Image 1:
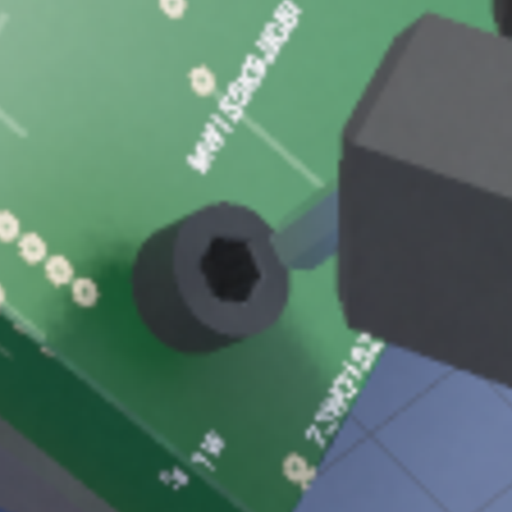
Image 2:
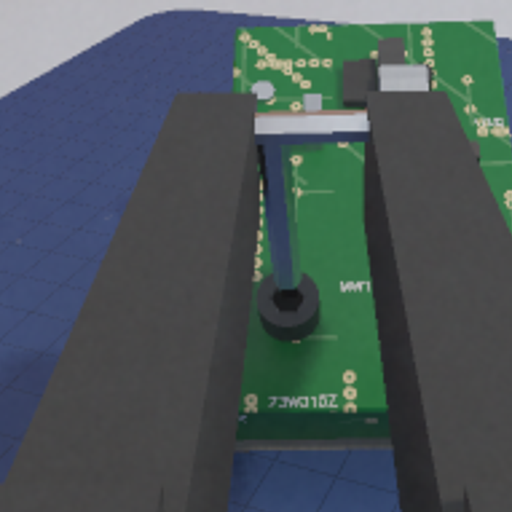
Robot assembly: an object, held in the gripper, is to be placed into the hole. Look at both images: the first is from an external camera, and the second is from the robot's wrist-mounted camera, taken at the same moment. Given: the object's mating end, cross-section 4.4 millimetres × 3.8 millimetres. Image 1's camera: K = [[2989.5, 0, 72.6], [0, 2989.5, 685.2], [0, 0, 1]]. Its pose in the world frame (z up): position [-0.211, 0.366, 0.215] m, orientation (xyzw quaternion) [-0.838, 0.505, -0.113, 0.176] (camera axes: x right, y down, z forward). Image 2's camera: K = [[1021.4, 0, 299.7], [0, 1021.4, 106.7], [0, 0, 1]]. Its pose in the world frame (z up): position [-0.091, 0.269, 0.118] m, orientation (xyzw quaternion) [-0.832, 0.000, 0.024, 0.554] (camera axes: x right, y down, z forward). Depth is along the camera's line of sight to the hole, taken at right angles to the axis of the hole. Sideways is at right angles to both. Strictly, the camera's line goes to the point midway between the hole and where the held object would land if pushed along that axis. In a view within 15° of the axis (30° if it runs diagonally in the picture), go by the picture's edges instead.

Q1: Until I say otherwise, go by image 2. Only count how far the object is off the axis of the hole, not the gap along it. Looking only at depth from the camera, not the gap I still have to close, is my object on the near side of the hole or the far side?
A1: It's on the near side.
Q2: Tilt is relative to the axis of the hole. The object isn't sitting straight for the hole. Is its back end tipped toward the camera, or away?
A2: Away
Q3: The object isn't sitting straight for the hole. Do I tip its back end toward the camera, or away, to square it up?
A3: Toward
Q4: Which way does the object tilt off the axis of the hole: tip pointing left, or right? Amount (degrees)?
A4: 1 deg left
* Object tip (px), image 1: (295, 245)
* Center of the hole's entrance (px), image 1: (232, 269)
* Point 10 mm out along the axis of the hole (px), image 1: (306, 234)
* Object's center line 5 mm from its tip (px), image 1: (327, 221)
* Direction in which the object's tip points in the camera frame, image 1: [-0.38, 0.20, 0.91]
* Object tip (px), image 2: (287, 280)
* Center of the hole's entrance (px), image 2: (287, 297)
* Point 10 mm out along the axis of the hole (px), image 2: (284, 269)
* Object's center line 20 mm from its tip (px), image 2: (279, 201)
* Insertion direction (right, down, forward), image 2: [0.05, 0.58, 0.81]
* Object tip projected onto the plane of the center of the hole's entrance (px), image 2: (290, 300)
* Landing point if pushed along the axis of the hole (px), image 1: (241, 270)
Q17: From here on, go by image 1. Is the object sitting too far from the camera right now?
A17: Yes
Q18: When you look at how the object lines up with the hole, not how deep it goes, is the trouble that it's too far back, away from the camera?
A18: Yes
